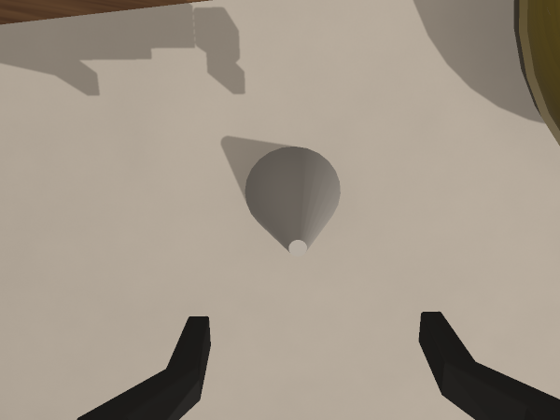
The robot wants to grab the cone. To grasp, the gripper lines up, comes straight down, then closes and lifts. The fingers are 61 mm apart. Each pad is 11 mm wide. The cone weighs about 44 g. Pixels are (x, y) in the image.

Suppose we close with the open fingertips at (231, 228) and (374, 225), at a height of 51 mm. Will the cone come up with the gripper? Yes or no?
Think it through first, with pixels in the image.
Way in: clear.
The fingers overlap it by 12 mm from their tips.
Width at the pads: 15 mm
Once gripped, the pads press on it about 20° from head-on.
Weight: about 44 g
Center of mass: (294, 205), 3 mm horizontally from the middle of where it's gripped
The pads can hold that.
Answer: Yes
